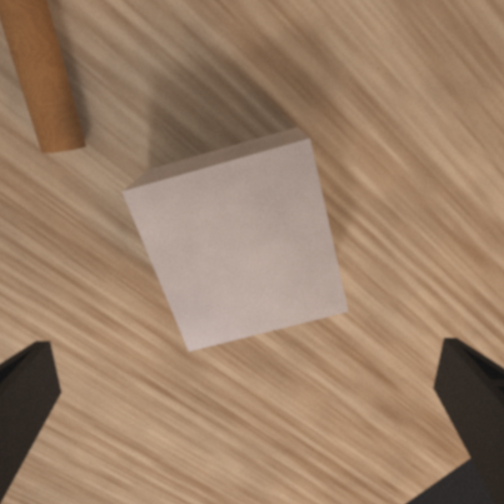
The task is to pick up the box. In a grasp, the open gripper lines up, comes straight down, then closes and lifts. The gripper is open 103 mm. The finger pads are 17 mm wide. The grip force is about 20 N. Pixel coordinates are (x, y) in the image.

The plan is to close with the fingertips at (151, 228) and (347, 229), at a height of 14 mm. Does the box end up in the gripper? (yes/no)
yes
